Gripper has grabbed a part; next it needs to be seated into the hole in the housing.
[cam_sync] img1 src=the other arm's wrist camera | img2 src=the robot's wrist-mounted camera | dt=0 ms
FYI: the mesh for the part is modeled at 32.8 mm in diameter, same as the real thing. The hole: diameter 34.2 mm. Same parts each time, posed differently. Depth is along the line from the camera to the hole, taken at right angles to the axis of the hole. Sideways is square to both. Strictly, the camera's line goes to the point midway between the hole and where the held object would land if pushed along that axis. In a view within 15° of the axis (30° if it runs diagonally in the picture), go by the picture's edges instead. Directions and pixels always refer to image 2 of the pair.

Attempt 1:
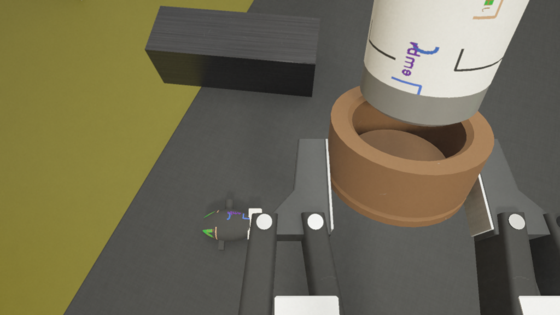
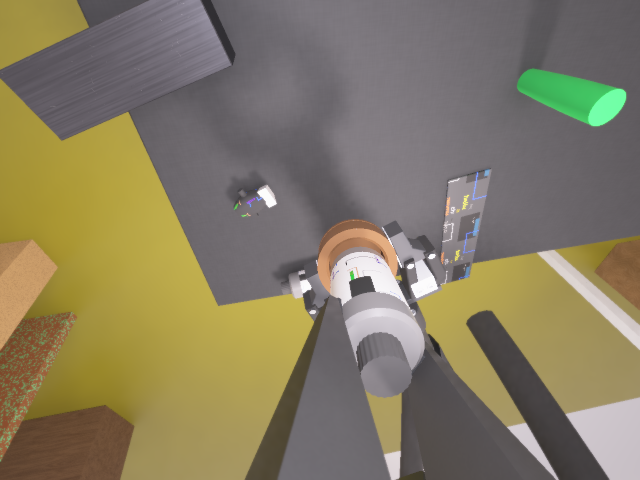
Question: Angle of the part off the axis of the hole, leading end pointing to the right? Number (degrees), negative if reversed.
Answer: 0
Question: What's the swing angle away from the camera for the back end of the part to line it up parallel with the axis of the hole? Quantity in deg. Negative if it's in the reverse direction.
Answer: 0
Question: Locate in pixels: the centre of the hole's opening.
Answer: [357, 266]
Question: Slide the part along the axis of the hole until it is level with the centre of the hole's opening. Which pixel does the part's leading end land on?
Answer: [357, 266]

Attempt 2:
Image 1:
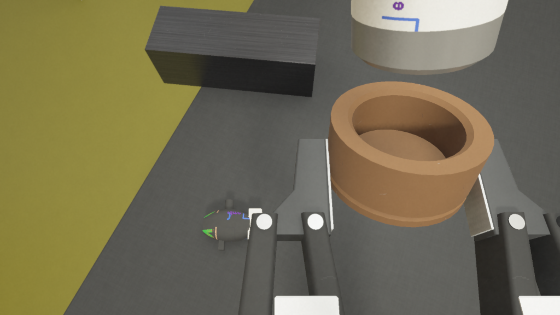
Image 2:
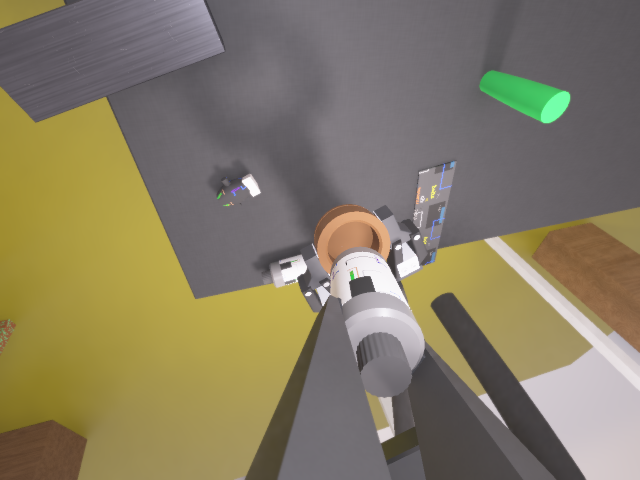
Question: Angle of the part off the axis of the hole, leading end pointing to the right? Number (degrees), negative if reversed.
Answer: 6
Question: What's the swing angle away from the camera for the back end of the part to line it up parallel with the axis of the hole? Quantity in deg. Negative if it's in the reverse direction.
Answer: 5
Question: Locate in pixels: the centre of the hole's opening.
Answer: [354, 247]
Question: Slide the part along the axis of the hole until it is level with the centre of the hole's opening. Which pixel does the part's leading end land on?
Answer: [349, 256]

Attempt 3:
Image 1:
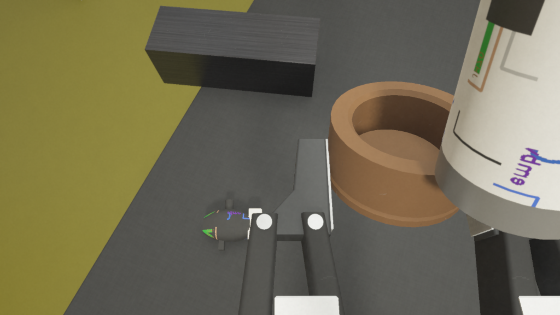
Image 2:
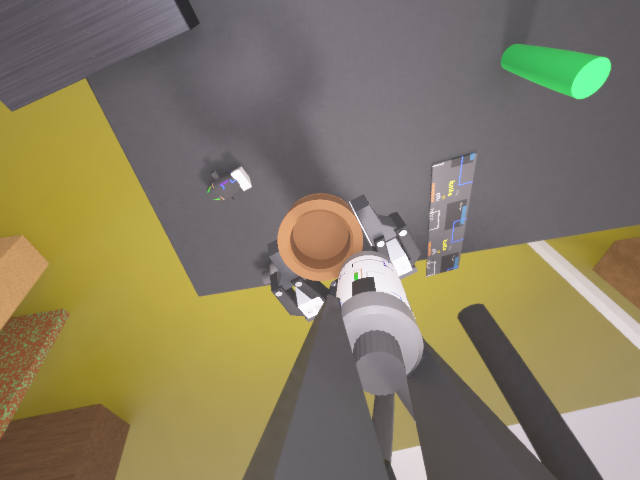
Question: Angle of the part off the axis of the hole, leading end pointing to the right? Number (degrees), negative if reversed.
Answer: 5
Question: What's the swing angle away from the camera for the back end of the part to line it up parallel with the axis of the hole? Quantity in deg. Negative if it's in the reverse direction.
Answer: 3
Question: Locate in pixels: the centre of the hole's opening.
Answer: [320, 242]
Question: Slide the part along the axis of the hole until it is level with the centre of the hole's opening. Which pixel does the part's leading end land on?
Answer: [367, 275]

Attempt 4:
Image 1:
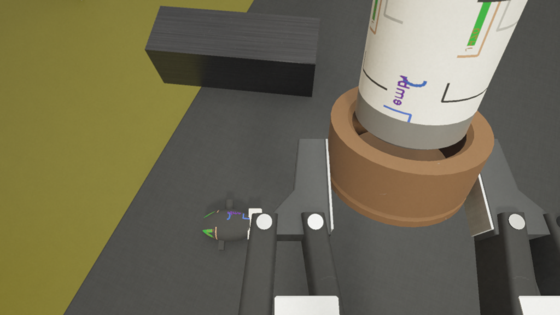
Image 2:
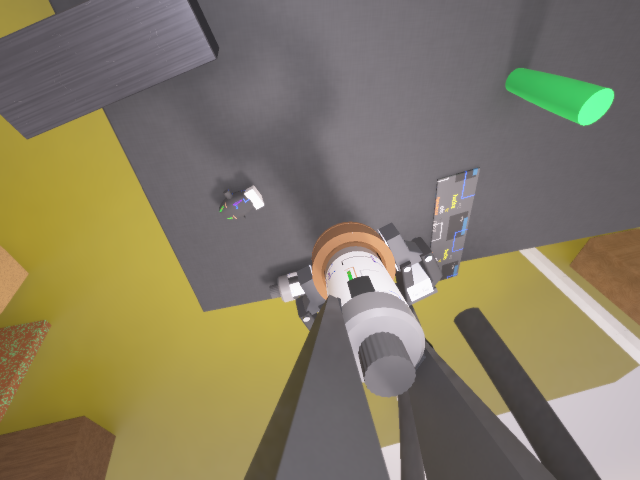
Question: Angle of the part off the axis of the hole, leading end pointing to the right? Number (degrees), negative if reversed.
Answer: 0
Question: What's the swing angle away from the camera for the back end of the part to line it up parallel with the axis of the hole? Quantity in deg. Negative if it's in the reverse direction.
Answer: 0
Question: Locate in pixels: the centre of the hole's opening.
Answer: [354, 272]
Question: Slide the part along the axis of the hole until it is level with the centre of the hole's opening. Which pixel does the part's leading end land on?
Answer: [353, 272]

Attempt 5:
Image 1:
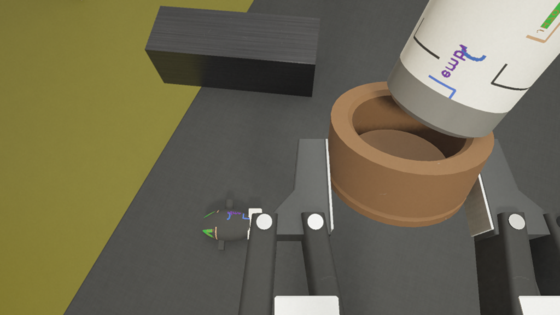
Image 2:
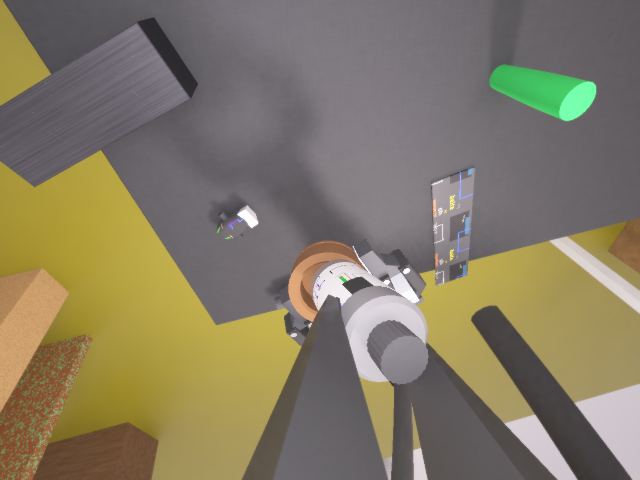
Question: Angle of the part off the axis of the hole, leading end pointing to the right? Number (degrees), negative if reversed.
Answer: -13
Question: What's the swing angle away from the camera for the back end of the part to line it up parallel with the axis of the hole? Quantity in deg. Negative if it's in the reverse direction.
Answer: 9
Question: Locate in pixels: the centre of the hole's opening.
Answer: [328, 290]
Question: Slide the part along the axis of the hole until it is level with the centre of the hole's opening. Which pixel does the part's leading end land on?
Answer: [337, 283]

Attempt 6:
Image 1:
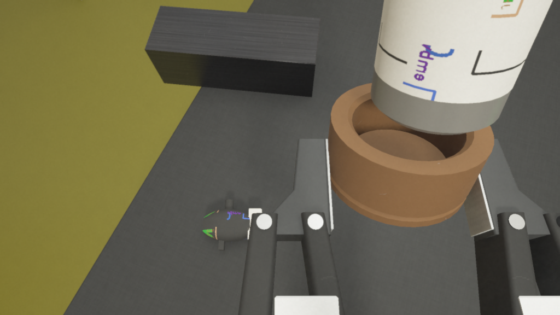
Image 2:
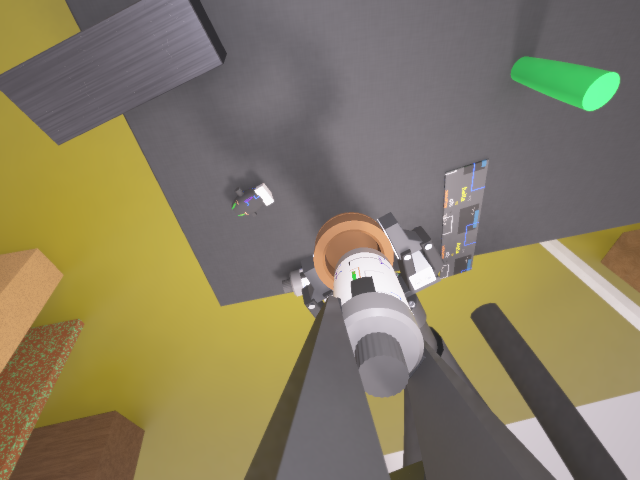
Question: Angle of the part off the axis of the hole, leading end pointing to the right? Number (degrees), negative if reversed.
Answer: 2
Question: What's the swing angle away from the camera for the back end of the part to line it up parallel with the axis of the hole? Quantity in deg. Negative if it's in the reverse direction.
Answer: 1
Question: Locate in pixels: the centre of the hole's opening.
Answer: [353, 259]
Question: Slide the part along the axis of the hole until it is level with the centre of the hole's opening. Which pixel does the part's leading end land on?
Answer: [361, 266]
